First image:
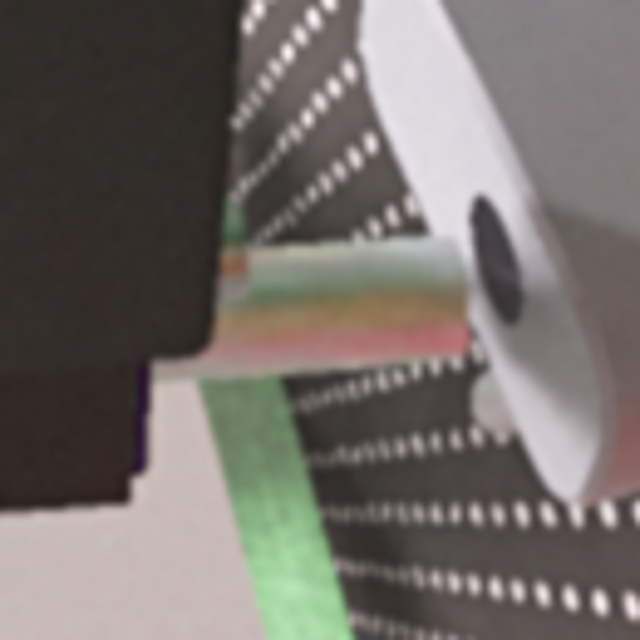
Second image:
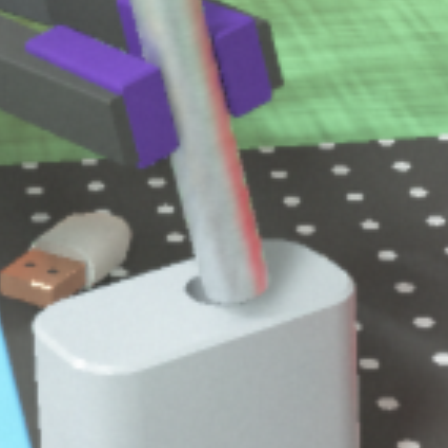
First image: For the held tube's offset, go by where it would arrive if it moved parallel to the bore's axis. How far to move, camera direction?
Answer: 4 mm toward the camera.
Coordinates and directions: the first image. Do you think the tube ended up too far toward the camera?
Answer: No
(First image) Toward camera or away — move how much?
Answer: 4 mm toward the camera.
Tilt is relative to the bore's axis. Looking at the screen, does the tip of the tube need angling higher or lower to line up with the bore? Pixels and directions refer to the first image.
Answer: Higher
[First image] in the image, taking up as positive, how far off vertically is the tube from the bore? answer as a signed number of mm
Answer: -2 mm
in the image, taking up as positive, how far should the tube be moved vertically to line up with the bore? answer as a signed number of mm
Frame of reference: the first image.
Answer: +2 mm
